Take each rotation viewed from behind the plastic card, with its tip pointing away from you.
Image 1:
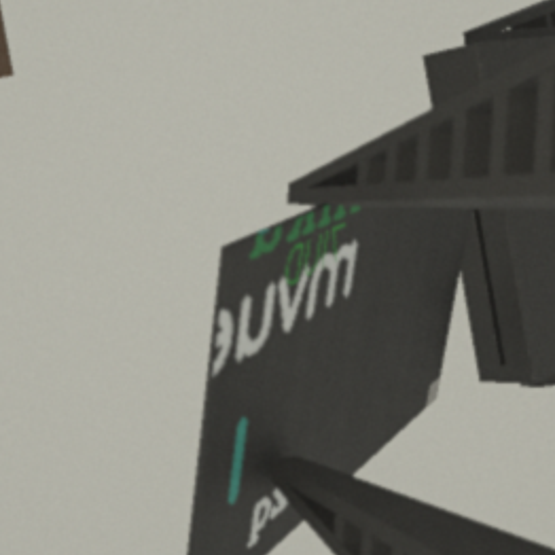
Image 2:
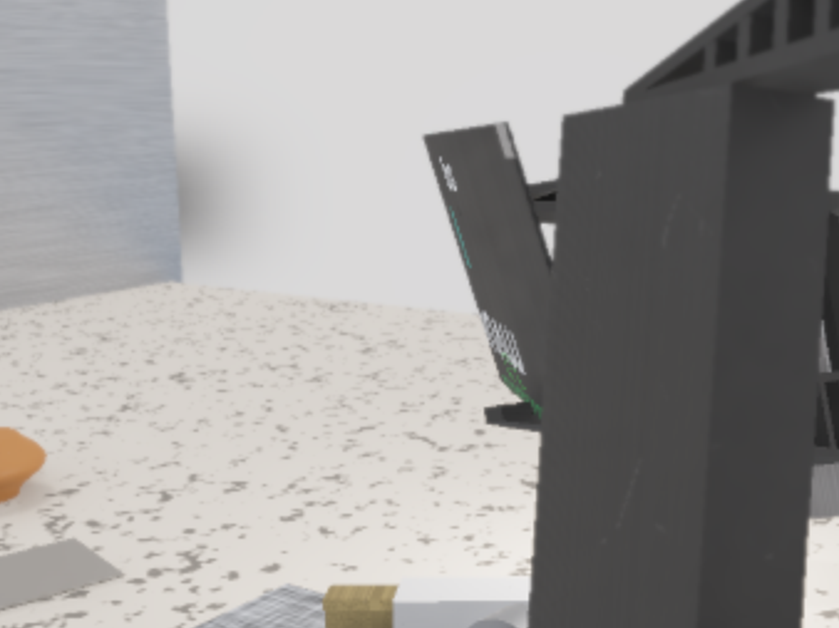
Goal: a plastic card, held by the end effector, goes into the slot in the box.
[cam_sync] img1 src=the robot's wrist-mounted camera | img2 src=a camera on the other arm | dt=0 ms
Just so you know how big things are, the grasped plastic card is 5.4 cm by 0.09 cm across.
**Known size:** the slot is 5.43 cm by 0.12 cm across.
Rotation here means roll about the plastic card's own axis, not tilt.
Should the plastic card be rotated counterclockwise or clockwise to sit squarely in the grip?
counterclockwise
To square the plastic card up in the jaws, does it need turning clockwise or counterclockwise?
counterclockwise
